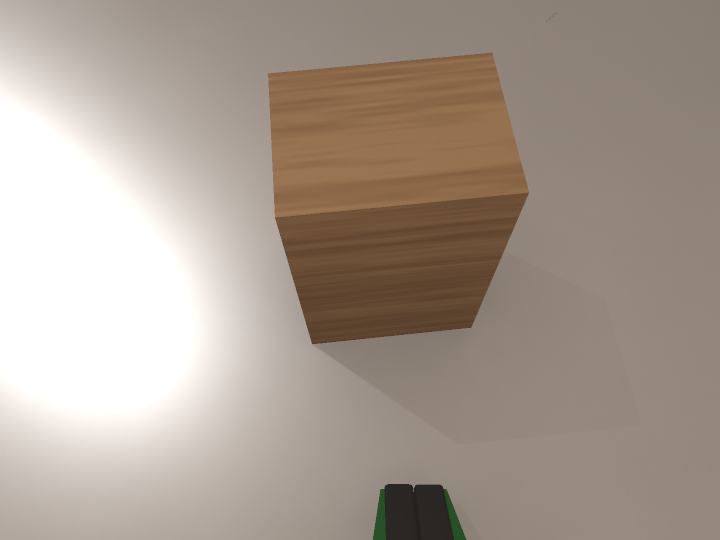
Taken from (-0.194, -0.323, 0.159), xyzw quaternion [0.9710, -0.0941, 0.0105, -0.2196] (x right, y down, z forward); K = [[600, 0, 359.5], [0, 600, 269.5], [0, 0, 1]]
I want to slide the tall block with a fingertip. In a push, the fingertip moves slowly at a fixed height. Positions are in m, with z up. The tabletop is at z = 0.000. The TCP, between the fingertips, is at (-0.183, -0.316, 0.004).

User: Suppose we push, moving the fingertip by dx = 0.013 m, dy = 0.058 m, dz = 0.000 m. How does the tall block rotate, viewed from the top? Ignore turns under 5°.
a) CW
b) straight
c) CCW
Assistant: c
